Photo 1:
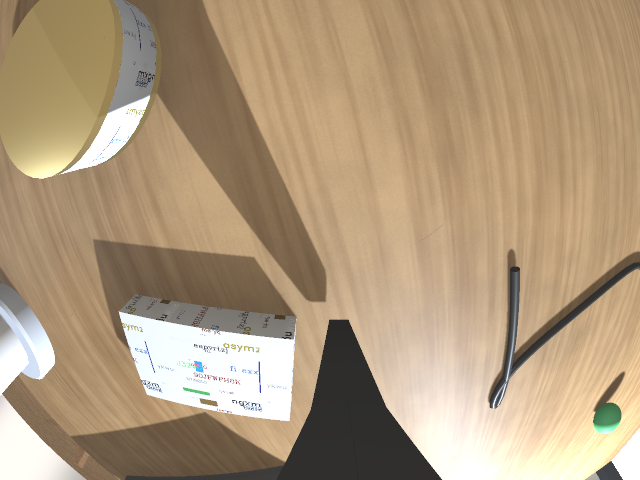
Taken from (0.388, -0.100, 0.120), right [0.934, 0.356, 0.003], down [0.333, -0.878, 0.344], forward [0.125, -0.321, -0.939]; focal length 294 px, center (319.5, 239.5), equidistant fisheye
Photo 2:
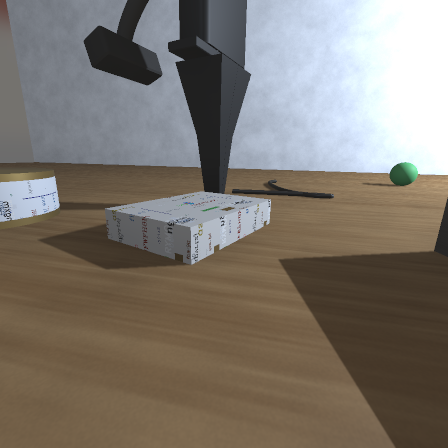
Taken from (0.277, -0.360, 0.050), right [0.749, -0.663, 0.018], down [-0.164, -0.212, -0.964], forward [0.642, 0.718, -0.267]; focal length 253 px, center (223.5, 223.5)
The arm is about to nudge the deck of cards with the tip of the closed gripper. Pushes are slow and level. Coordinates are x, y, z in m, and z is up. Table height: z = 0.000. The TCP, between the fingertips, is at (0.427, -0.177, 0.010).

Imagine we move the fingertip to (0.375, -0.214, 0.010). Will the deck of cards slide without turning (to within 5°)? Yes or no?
No
